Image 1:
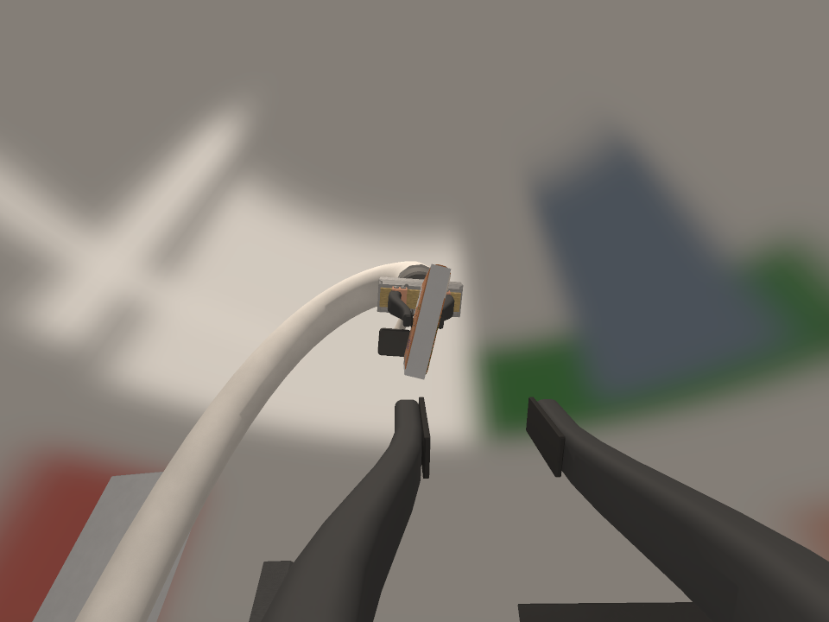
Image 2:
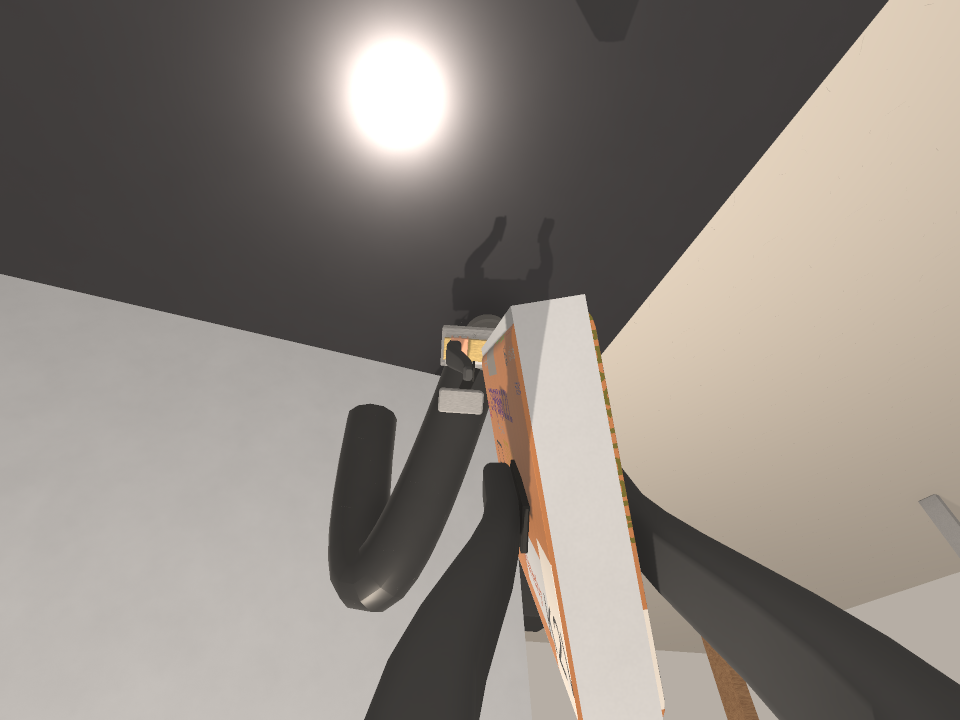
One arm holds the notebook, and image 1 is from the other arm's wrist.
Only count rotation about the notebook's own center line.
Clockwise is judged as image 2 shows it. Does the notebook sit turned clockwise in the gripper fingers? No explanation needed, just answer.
No
